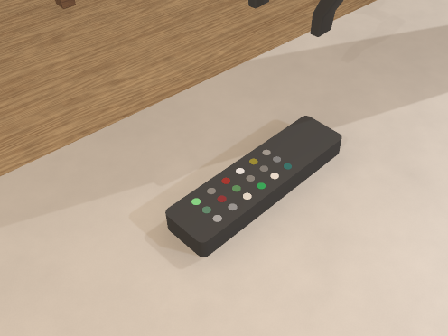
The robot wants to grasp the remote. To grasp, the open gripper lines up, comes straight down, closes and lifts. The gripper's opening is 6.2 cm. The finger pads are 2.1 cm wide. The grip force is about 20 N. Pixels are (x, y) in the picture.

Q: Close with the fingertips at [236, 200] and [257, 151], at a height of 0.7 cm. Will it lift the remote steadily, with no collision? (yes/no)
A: no
